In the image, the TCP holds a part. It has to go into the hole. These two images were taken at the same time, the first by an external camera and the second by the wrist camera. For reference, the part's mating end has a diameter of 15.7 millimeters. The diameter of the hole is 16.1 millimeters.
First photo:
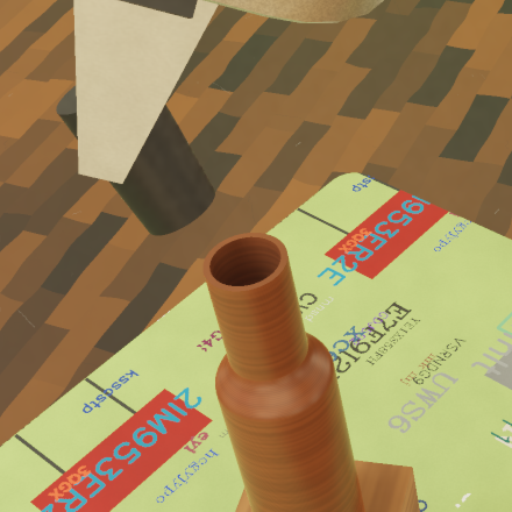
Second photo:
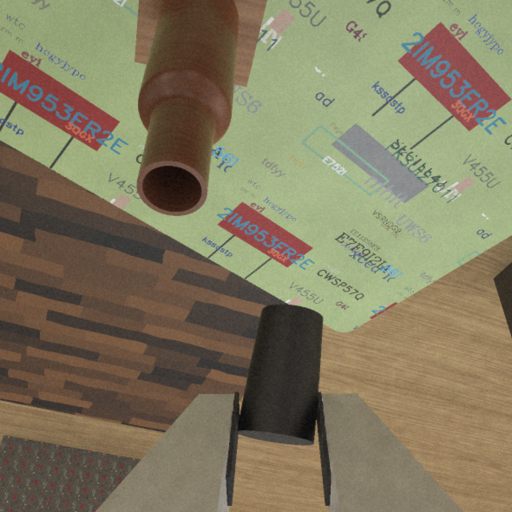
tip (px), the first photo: (181, 210)
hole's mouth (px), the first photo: (245, 261)
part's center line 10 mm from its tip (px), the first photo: (152, 167)
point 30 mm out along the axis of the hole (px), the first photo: (217, 154)
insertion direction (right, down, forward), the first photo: [0.13, 0.76, 0.63]
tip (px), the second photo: (292, 315)
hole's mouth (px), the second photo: (172, 189)
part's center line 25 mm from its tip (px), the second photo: (277, 425)
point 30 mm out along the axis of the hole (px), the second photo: (158, 271)
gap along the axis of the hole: 4.2 cm
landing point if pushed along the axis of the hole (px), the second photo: (289, 193)
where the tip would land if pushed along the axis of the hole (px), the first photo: (227, 367)
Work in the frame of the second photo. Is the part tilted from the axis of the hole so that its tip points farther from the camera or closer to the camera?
closer
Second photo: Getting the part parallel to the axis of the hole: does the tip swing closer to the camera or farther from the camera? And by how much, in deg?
farther, 20.2°
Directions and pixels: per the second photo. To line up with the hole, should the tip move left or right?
left
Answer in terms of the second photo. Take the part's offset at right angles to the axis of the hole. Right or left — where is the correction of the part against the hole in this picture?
Left
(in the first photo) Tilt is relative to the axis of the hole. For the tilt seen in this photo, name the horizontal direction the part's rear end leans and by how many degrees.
Left, 16.4°
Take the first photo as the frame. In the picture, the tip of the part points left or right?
right
